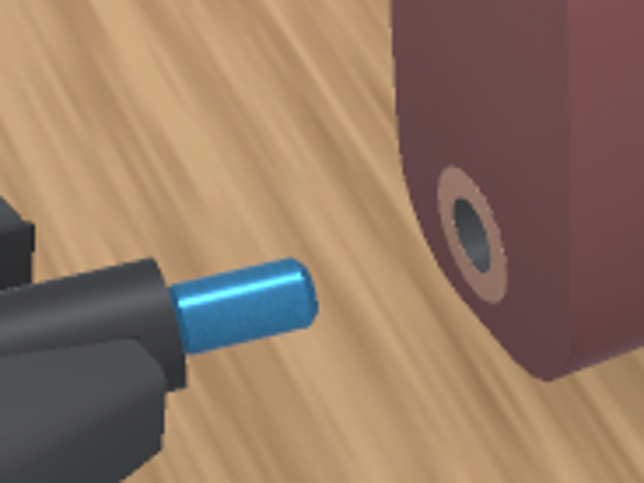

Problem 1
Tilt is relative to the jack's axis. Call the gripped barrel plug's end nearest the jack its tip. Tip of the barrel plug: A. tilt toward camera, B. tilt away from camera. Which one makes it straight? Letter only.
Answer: B
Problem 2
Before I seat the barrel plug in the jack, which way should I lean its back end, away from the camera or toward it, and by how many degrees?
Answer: Toward the camera, by 8 degrees.
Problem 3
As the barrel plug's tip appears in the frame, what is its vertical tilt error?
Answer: Tip tilted down
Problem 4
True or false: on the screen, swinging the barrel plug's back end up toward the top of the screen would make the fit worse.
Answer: True
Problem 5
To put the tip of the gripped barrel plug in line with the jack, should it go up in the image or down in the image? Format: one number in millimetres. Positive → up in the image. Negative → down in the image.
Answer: 0
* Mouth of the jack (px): [472, 235]
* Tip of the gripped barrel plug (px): [310, 289]
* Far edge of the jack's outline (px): [459, 239]
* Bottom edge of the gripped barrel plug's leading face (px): [317, 314]
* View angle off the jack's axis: 69°
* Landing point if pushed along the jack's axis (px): [470, 234]
